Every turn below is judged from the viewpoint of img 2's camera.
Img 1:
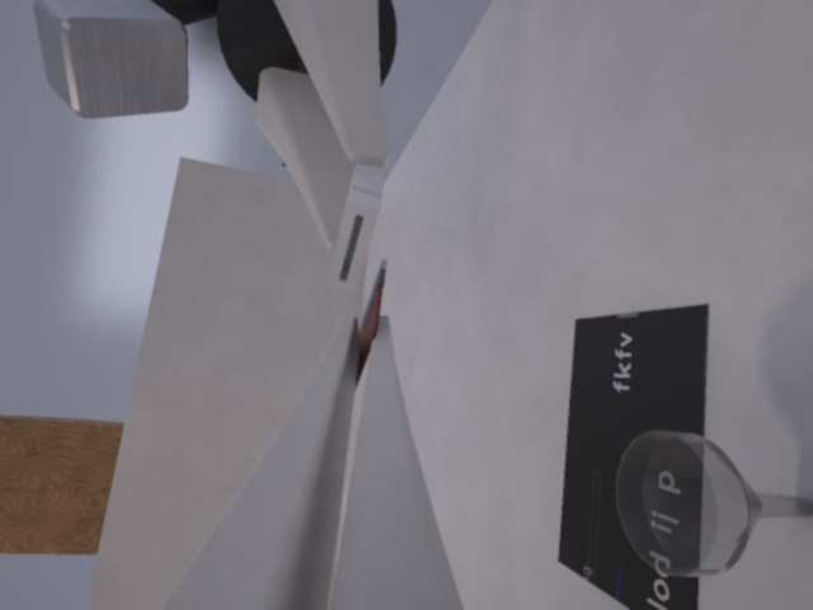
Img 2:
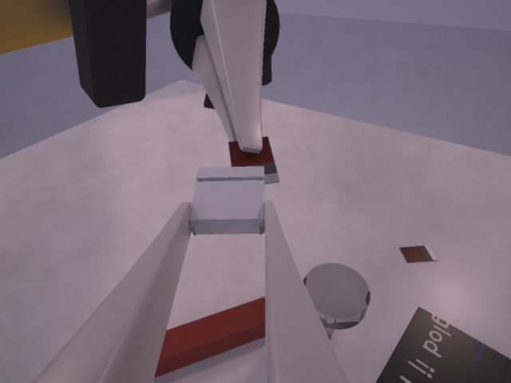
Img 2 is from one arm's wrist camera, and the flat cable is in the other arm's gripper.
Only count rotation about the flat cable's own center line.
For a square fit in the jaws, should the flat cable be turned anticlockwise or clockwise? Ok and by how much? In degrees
22 degrees clockwise

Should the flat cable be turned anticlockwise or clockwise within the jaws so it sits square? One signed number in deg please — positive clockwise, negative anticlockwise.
+22
